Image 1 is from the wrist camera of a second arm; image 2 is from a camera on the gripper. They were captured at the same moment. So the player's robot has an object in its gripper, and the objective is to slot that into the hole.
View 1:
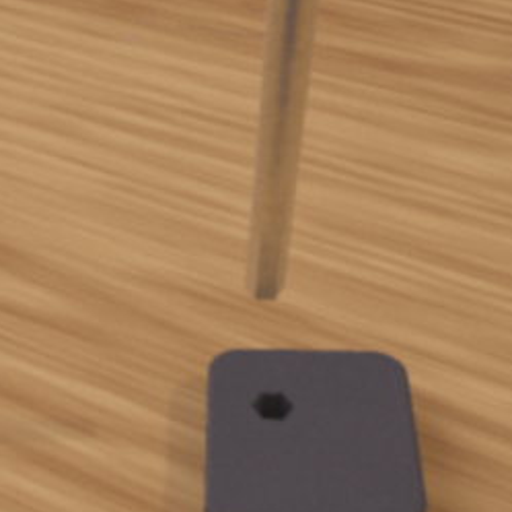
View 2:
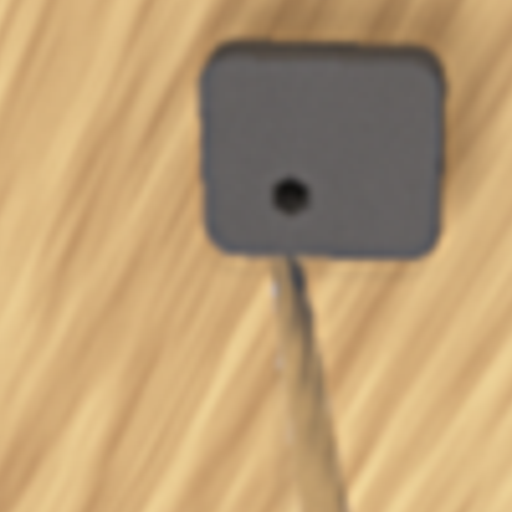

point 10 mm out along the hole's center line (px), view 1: (278, 343)
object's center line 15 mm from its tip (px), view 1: (274, 183)
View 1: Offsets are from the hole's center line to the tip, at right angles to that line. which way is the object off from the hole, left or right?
left
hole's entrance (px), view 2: (290, 196)
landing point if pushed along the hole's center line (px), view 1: (256, 410)
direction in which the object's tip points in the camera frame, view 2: [-0.12, -0.51, 0.85]
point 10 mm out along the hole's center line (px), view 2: (283, 226)
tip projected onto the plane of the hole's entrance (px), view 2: (298, 213)
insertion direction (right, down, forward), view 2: [0.01, -0.53, 0.85]
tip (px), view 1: (264, 288)
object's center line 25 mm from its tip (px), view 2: (301, 363)
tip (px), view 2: (286, 272)
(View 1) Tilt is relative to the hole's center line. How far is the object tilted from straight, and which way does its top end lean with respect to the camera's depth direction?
8 degrees, top end toward the camera
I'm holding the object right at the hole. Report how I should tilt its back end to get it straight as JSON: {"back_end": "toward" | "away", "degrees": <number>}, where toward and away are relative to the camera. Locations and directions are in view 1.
{"back_end": "away", "degrees": 8}
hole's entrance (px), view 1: (273, 405)
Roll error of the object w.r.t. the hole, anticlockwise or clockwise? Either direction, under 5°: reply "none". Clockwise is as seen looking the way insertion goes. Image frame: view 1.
none
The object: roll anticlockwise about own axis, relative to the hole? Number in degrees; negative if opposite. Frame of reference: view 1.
+1
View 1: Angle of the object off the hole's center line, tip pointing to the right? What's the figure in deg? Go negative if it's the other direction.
-1
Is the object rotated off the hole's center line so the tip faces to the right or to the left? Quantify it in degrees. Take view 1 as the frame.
left, 1°
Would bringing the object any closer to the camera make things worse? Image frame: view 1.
Yes
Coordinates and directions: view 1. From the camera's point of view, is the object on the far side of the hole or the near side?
The near side
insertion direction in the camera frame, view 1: [0.04, 0.69, 0.72]
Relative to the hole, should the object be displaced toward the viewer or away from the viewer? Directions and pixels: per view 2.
Toward the viewer
